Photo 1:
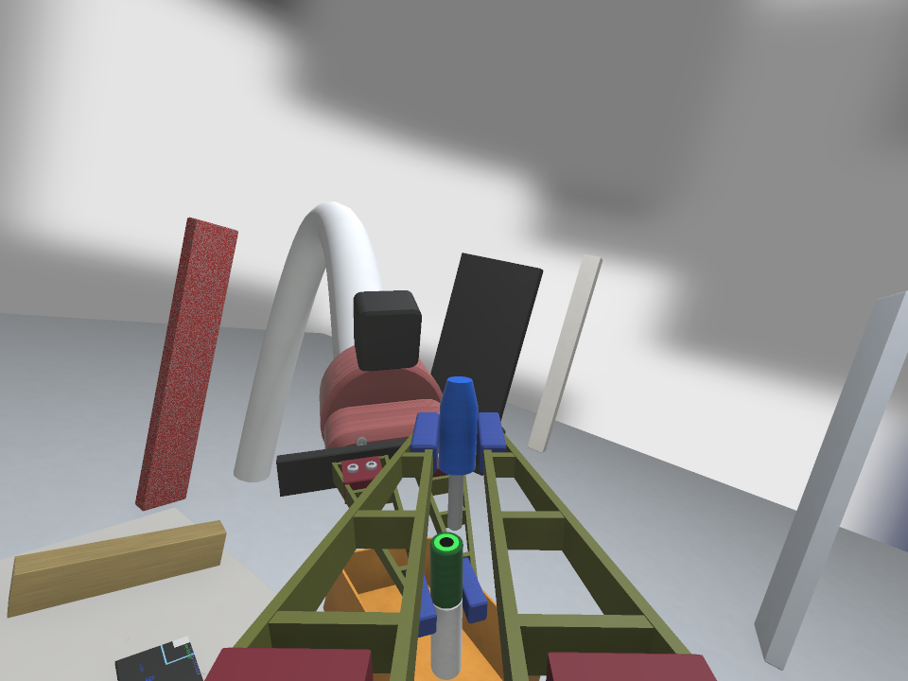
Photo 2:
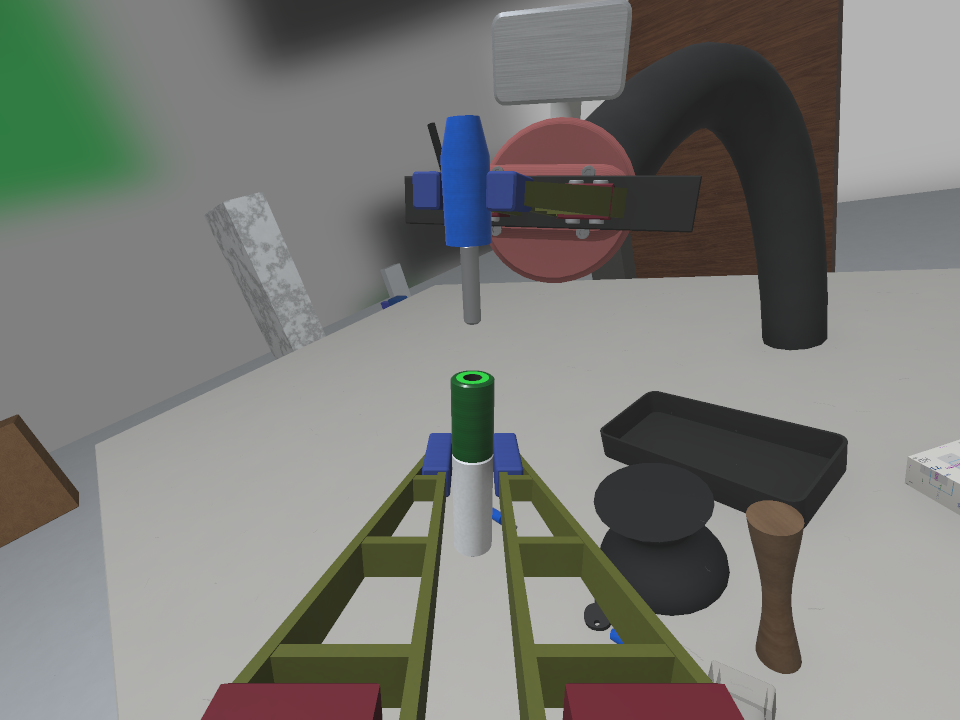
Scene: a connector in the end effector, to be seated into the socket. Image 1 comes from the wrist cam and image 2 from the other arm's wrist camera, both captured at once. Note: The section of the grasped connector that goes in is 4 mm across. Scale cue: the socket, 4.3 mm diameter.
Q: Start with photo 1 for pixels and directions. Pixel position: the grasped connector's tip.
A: (454, 527)
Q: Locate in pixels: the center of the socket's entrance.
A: (446, 542)
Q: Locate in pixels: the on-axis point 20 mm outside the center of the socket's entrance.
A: (446, 482)
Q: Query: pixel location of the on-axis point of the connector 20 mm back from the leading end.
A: (457, 459)
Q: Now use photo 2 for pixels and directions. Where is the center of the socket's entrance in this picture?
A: (472, 377)
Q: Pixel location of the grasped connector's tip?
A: (472, 322)
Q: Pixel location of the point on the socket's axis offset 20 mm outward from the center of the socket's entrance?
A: (472, 288)
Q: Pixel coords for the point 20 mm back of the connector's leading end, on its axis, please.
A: (468, 233)
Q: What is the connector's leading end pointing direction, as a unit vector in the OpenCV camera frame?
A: [0.04, 0.92, 0.39]
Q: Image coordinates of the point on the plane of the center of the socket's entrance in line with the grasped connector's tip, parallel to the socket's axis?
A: (472, 365)
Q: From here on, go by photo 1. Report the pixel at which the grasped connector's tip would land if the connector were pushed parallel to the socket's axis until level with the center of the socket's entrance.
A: (454, 560)
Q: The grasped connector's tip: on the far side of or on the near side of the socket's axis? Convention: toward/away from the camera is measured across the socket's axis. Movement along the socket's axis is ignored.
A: Near side
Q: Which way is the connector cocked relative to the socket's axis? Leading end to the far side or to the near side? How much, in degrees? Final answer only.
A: 4° to the near side
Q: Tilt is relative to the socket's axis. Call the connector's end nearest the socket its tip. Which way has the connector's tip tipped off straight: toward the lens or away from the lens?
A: Toward the lens, by 4°.
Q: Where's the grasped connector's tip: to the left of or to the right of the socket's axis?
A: Right
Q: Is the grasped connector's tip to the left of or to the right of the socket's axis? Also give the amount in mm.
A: 2 mm right
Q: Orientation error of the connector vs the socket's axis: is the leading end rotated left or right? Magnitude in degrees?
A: 1° left
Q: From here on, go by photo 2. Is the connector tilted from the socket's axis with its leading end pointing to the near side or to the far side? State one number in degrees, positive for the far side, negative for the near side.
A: +3
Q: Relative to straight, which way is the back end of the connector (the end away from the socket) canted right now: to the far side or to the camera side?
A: Camera side
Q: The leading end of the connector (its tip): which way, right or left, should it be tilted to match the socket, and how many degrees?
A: Left, 3°
